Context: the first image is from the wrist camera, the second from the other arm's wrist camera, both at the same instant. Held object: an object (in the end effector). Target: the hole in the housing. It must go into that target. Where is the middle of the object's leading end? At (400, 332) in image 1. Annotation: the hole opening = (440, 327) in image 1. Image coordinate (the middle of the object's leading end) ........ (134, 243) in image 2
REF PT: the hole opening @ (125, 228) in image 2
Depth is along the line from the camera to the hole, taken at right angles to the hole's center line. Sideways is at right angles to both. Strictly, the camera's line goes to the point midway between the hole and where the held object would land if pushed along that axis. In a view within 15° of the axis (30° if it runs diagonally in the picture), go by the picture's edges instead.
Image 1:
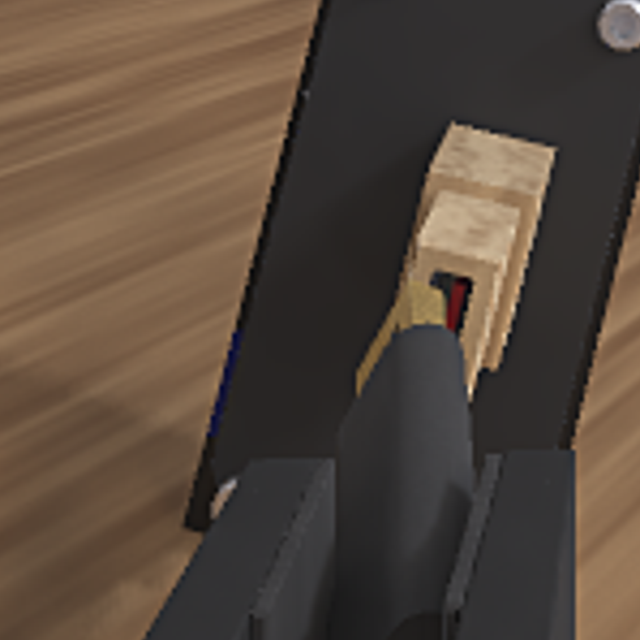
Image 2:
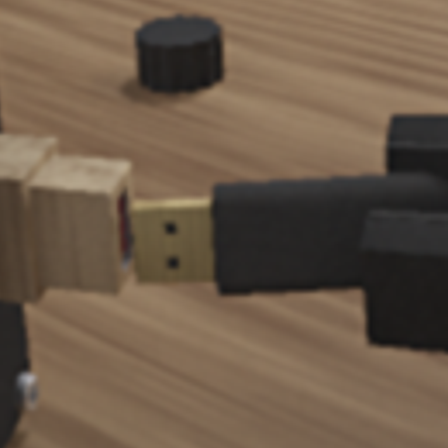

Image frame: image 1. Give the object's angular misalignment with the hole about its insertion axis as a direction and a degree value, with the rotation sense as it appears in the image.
clockwise 16 deg
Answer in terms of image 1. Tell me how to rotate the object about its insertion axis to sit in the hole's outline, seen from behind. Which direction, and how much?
Counterclockwise, 16 degrees
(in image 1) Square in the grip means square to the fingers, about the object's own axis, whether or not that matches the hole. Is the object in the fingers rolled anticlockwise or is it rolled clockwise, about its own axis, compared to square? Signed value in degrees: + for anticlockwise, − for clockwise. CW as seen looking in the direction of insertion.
-31
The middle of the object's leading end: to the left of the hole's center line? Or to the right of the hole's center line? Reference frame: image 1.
left
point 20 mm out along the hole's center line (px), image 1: (400, 433)
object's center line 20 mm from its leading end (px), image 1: (401, 447)
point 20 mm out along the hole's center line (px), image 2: (252, 239)
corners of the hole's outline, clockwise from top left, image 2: (127, 185), (133, 256), (123, 272), (116, 200)
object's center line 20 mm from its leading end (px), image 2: (268, 237)
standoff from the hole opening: 2.9 mm
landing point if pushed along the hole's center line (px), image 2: (116, 241)
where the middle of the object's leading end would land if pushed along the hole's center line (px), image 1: (406, 318)
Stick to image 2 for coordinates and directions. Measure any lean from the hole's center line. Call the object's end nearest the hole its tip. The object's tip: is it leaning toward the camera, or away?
toward
